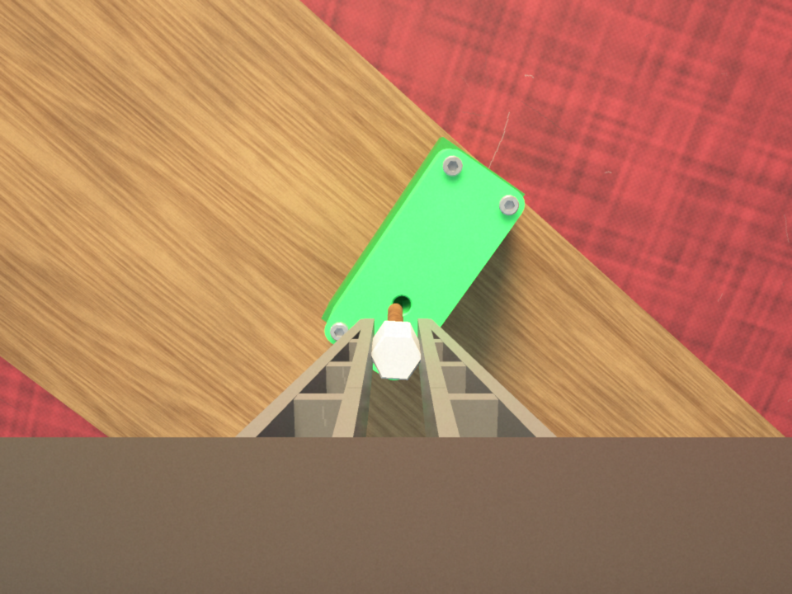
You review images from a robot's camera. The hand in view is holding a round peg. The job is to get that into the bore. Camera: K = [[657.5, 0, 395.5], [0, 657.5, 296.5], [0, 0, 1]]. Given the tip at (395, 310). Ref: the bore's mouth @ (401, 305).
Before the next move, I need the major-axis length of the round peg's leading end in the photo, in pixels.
12 px
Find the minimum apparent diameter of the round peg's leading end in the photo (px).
12 px
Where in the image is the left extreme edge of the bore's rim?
(392, 305)
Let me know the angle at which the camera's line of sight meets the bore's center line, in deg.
14°
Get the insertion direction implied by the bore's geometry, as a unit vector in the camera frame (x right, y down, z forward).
[0.01, -0.23, 0.97]
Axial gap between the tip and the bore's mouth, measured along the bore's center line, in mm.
Hard to tell when looking along the axis: roughly 7 to 32 mm. A side view would settle it.
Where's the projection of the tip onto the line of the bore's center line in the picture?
(401, 314)
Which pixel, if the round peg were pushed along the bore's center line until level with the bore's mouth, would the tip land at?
(395, 301)
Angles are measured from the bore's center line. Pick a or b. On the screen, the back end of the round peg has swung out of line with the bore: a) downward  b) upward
b
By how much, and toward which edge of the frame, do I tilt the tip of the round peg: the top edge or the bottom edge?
2° toward the top edge
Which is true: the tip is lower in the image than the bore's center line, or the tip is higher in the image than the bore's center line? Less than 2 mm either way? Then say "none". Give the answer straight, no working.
none
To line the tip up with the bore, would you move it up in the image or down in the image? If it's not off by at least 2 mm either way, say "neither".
neither
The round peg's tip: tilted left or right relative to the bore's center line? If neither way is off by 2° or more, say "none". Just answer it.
none
